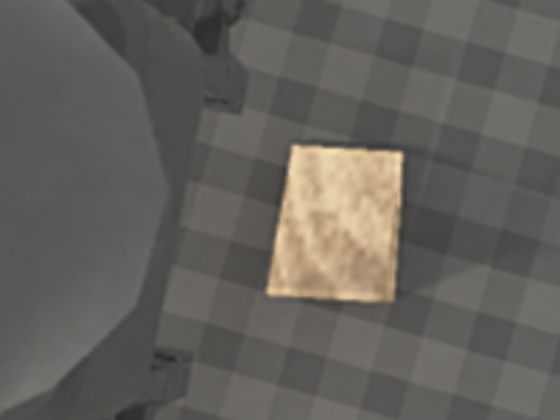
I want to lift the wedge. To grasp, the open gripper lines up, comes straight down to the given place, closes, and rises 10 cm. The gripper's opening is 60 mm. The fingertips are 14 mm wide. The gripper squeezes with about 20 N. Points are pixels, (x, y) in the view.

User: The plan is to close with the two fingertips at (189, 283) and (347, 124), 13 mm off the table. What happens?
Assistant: It slips out of the fingers as they lift.
